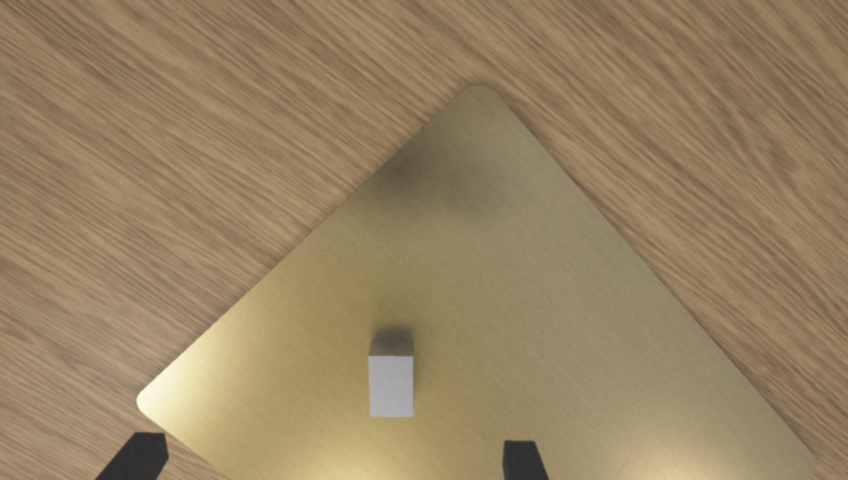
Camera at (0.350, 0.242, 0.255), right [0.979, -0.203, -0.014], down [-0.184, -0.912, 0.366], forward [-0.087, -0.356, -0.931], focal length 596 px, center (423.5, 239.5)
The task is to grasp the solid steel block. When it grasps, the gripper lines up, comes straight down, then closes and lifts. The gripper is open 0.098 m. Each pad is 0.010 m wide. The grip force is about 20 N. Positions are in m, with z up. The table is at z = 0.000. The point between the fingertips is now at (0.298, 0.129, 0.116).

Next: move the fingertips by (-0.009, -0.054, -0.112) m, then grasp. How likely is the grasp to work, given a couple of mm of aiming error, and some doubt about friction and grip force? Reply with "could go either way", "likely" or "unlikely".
likely
